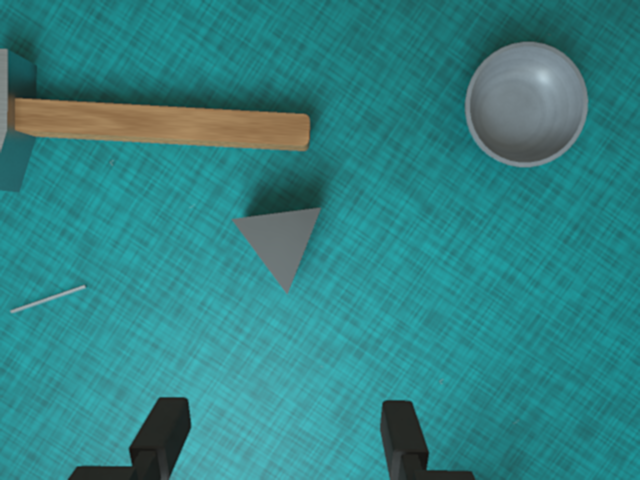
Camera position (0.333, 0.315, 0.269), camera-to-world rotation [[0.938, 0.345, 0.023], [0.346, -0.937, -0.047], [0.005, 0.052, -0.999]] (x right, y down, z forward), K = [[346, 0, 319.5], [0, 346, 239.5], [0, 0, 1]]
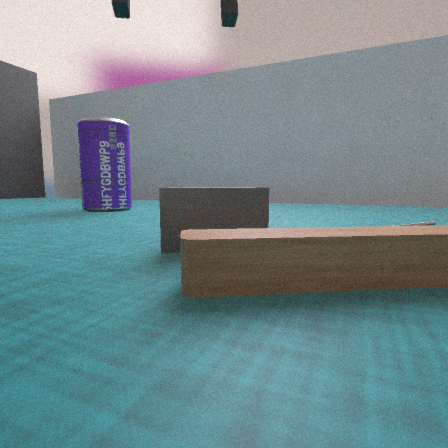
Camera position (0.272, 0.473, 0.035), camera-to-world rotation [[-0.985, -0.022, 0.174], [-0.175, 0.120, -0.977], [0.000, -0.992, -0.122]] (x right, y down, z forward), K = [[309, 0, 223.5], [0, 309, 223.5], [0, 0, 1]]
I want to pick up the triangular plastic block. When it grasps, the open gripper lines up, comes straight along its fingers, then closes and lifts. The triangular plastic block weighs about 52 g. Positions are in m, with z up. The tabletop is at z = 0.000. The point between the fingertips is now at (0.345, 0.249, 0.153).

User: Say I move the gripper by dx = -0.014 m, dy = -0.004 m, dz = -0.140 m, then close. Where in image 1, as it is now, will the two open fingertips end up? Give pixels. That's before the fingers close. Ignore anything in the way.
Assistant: (239, 307) and (326, 309)

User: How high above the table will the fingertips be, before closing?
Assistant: 0.013 m

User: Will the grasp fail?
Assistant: Yes.
